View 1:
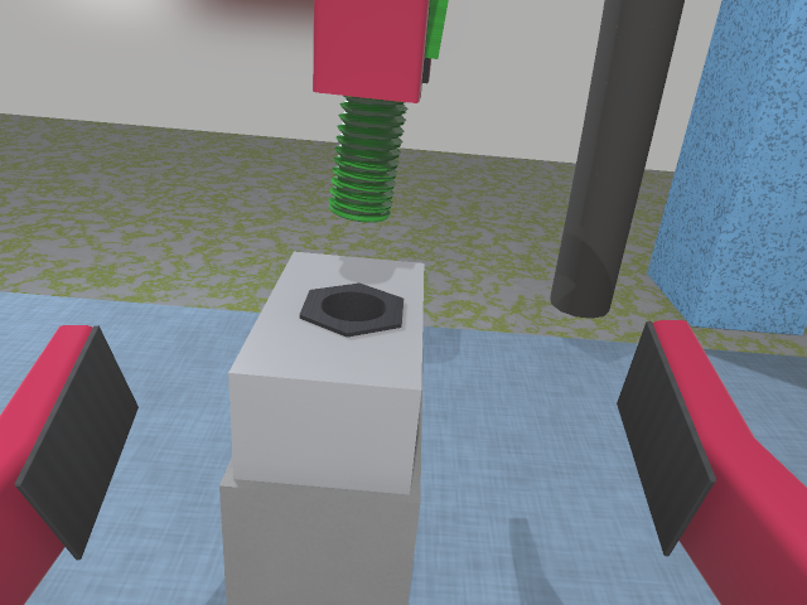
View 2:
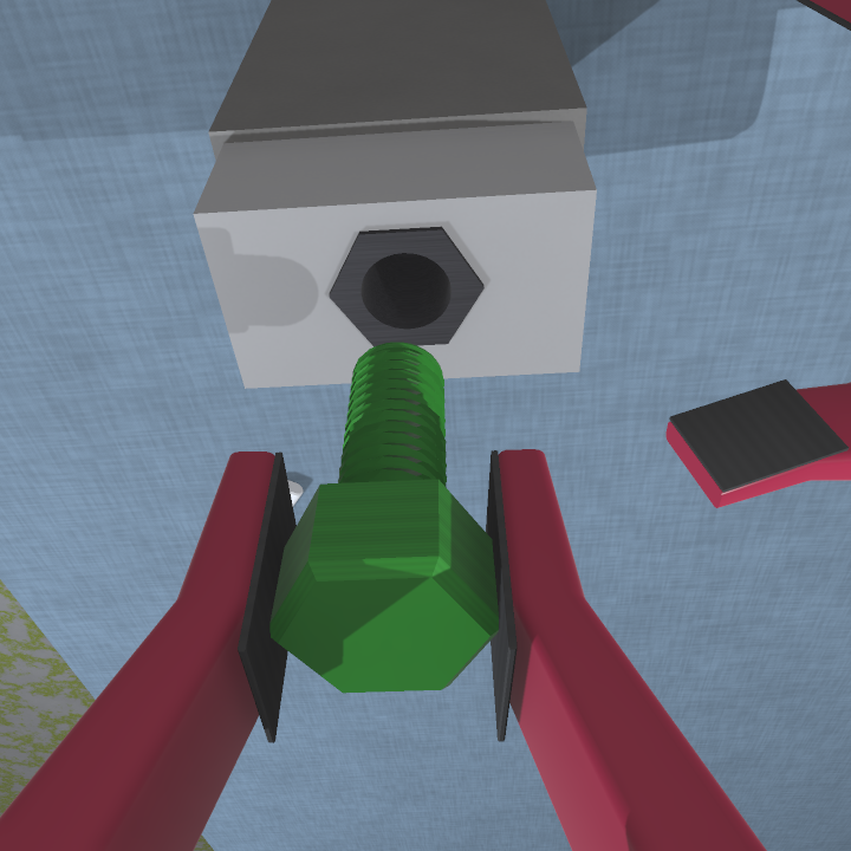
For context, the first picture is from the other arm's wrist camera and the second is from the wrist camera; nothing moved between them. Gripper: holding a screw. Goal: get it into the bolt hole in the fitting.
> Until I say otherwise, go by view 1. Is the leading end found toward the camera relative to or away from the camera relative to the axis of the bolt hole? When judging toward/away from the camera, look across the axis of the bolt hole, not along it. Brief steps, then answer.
View 1: leading end at [359, 212], bolt hole at [353, 306]
View 2: leading end at [398, 378], bolt hole at [406, 292]
Let g be the gap along the axis, d the offset away from view 1's camera, and s the offset to the right in view 1
s ≈ 0.1 mm
In view 1 it looks 23.4 mm out along the axis: 0.89 g + 0.45 d = 23.4
In view 2 it looks -1.0 mm across the axis (right is positive): -0.98 d - 0.19 s = -1.0
Solving: g = 25.8 mm, d = 1.0 mm
So: away
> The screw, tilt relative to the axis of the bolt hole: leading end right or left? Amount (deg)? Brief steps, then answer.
Leading end at [359, 212]
20 mm back along its center line: [370, 131]
If it were straight, that would be at [363, 130]
The difference has a component of 7.0 px right
At about 4.26 px/mm, that's 7.0 / 4.26 = 1.6 mm
Its tail end leans asin(1.6 / 20) = 5° that way, so its leading end points left
So: left, 5 deg
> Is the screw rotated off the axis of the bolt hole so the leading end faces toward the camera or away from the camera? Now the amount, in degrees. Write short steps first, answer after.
If it were straight, the screw would be seen about 72° from end-on
It's seen about 72° from end-on
Its tail end leans 72 - 72 = 0°
So: 0 deg
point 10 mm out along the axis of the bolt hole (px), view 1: [355, 271]
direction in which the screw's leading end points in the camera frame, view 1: [-0.16, 0.89, 0.43]
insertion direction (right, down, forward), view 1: [-0.08, 0.90, 0.44]
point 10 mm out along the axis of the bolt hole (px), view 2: [405, 323]
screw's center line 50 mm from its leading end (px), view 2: [384, 621]
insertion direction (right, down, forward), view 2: [0.00, -0.69, 0.72]
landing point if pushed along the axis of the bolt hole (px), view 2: [401, 292]
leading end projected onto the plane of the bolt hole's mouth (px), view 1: [354, 304]
